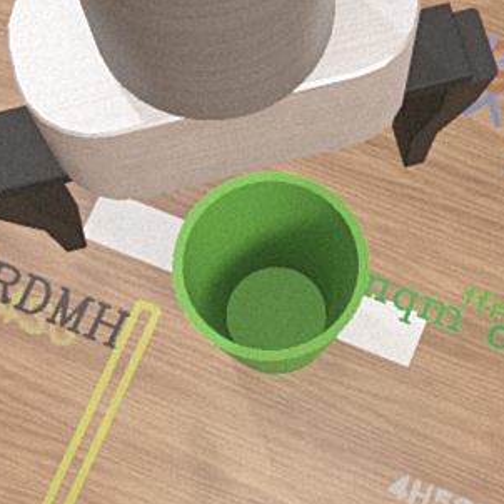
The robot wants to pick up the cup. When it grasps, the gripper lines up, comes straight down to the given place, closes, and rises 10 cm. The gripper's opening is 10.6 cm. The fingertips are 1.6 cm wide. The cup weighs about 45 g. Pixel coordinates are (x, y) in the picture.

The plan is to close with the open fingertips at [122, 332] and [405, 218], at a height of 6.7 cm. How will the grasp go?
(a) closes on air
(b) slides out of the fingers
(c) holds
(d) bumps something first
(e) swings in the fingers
c
